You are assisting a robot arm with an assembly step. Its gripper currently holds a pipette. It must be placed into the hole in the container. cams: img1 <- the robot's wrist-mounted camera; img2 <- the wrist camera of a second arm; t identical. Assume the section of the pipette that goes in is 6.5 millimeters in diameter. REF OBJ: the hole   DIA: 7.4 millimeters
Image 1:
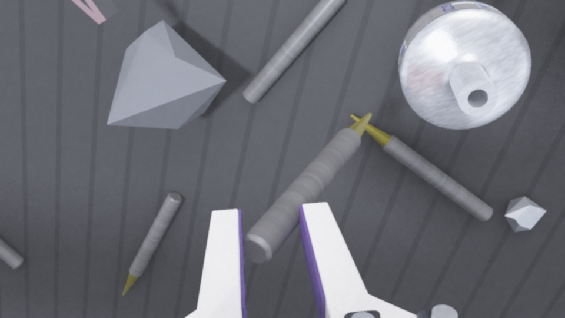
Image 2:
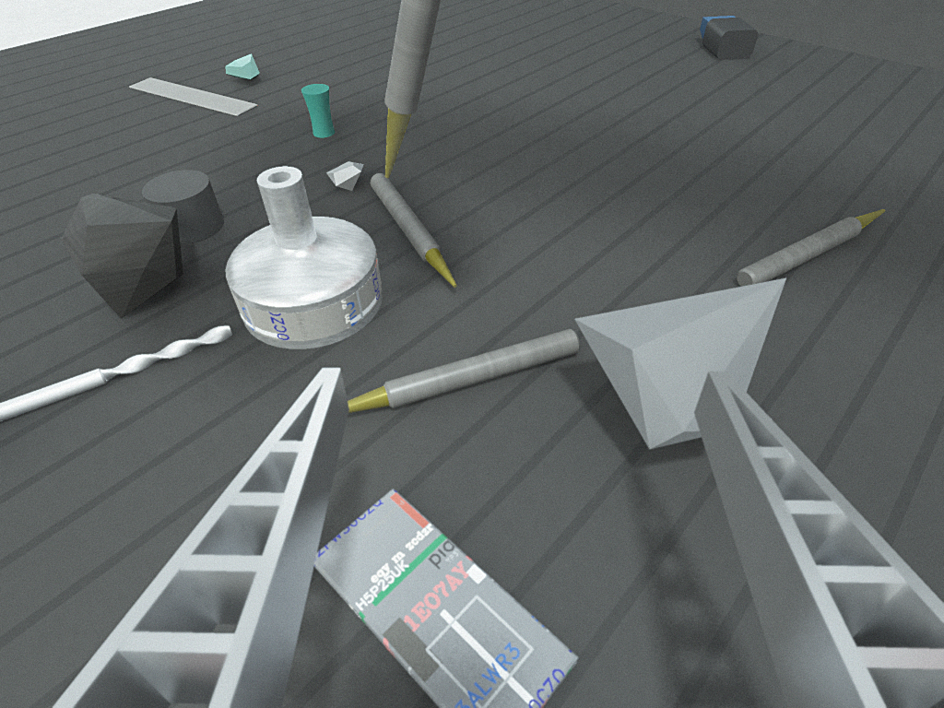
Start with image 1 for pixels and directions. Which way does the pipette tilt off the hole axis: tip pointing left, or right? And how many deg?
Right, 17.5°
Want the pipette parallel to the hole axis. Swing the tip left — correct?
Yes
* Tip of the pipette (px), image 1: (370, 114)
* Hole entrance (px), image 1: (477, 98)
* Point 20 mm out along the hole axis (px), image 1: (488, 118)
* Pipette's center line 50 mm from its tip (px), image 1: (318, 175)
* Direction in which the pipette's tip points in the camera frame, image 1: [0.45, -0.44, 0.78]
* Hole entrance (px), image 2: (279, 177)
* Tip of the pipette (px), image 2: (387, 176)
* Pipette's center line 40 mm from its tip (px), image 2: (412, 43)
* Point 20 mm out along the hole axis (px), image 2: (262, 116)
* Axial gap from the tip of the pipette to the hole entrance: 0.007 m
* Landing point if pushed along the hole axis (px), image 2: (390, 198)
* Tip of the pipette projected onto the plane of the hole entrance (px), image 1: (370, 107)
